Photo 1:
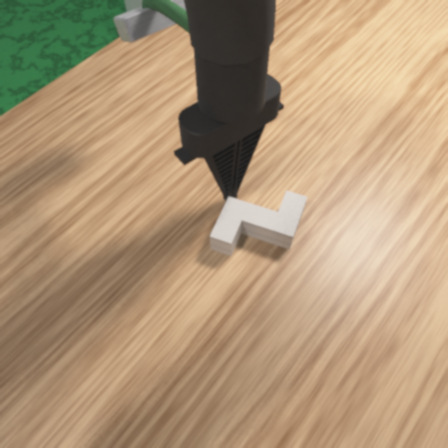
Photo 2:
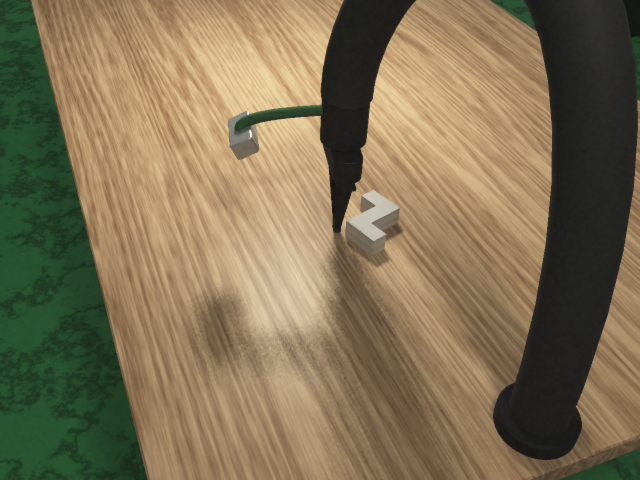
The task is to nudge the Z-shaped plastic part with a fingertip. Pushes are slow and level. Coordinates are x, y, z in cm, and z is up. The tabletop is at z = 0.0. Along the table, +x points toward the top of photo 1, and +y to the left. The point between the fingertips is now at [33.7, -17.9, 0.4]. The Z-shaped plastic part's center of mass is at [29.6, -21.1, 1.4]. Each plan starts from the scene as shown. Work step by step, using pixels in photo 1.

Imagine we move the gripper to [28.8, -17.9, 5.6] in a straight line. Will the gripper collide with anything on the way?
Path of the gripper's tip: [230, 197] to [230, 206]
Height above the table: 0.4 cm to 5.6 cm
After 0.9 cm, a finger hits the Z-shaped plastic part at [228, 196].
Answer: Yes.

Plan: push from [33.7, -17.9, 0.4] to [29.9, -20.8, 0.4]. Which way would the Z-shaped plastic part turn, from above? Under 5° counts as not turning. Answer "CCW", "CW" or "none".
Center of mass: [259, 222]
Path: [230, 197] to [256, 225]
The line of the push goes through the center of mass.
The fingertip meets that side 59° from head-on, so it slides along it, and the force ends up right of the center of mass.
That turns it counterclockwise.
Answer: CCW

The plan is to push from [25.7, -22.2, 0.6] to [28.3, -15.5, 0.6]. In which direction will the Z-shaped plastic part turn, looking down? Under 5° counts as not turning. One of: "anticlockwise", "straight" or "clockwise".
Center of mass: [259, 222]
Path: [270, 257] to [208, 236]
Looking along the push, its line passes 3.2 cm left of the center of mass.
Pushing on the left turns it clockwise.
Answer: clockwise

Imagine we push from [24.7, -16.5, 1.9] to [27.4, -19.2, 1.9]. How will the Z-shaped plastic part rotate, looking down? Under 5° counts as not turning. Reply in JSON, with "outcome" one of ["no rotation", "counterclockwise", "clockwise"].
Center of mass: [259, 222]
Path: [217, 260] to [242, 236]
Looking along the push, its line passes 0.1 cm right of the center of mass.
That leaves almost no lever to turn it.
Answer: {"outcome": "no rotation"}

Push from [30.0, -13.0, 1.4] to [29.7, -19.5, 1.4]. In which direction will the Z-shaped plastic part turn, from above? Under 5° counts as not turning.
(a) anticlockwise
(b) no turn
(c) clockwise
Center of mass: [259, 222]
Path: [186, 219] to [244, 222]
The line of the push goes through the center of mass.
That leaves almost no lever to turn it.
Answer: b
